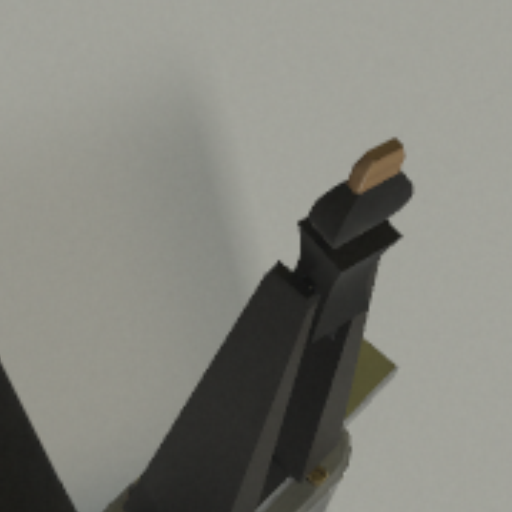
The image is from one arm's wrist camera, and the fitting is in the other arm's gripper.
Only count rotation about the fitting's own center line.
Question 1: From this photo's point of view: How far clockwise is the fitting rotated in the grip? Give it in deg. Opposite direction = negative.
11
